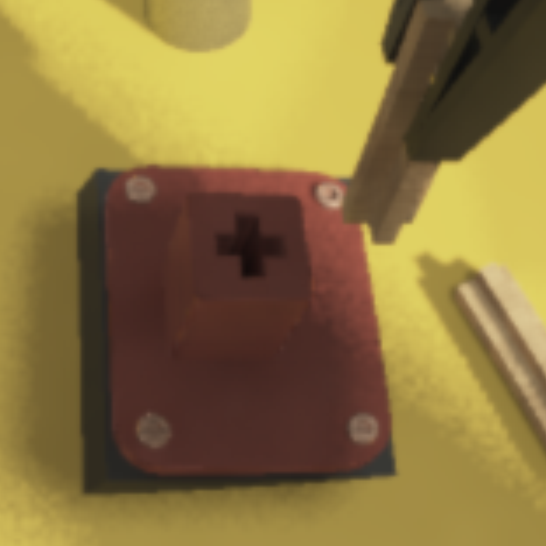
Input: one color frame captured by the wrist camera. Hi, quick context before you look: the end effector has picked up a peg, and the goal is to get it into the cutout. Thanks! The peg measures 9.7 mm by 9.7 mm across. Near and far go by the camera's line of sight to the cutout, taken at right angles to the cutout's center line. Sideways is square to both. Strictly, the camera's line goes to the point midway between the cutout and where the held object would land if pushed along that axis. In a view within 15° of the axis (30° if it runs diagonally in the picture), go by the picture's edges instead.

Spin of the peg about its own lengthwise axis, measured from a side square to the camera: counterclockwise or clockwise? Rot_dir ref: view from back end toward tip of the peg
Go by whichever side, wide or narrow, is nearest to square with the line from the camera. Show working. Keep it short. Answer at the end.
Across its tip, its midline runs from (341,214) to (409,214)
Square to the camera, that would run from (343,199) to (408,230)
So it's rolled about 32° counterclockwise
Final answer: Counterclockwise
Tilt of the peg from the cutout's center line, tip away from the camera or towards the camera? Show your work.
If it were straight, the peg would be seen about 37° from end-on
It's seen about 40° from end-on
Its back end leans 40 - 37 = 3° away from the camera, so its tip points towards the camera
Final answer: Towards
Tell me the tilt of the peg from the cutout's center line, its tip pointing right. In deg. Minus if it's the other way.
5
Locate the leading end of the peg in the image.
(376,214)
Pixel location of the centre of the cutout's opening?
(250,244)
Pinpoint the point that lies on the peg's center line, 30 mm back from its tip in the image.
(444,58)
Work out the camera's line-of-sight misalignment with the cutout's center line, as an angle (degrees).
32°
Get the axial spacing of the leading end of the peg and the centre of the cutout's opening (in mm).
10.8 mm
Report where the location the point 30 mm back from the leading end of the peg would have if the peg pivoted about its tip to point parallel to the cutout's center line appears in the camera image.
(461,76)
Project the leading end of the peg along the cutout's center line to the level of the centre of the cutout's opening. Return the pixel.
(351,253)
